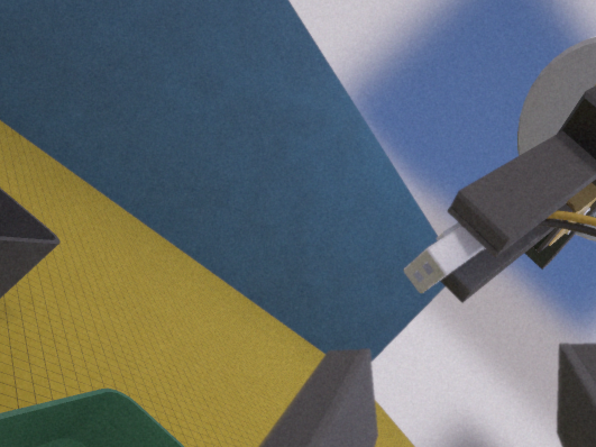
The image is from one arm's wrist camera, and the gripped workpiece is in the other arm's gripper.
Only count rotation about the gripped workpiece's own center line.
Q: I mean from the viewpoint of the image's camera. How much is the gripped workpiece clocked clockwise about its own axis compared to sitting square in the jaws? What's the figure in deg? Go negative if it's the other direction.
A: 14
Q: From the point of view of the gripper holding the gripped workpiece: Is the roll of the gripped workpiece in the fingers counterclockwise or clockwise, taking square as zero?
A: Counterclockwise
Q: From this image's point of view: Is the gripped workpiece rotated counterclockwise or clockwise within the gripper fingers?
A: Clockwise
